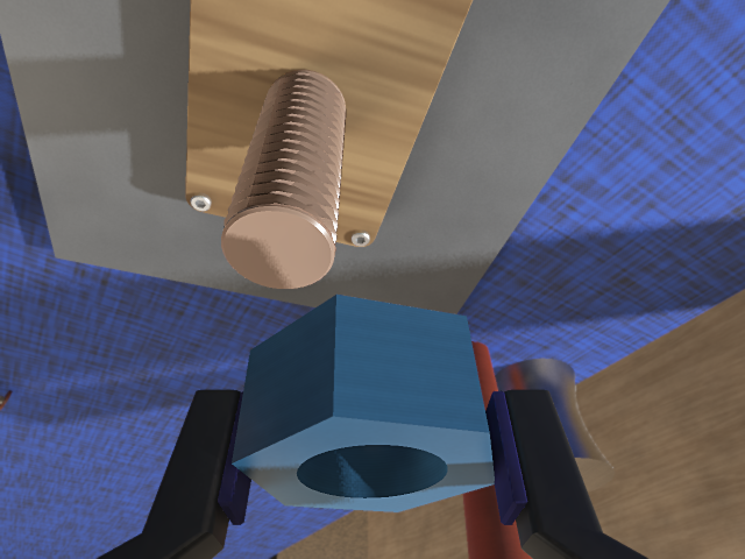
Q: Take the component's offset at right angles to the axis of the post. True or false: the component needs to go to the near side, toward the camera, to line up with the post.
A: True

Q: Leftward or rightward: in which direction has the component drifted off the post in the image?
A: Rightward

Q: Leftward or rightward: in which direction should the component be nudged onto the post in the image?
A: Leftward

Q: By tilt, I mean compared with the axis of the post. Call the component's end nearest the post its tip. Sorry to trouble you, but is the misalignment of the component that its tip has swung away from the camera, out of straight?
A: No

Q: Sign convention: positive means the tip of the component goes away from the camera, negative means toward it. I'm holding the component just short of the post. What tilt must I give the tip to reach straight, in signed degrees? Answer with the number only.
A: 2.2

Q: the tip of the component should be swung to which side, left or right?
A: right
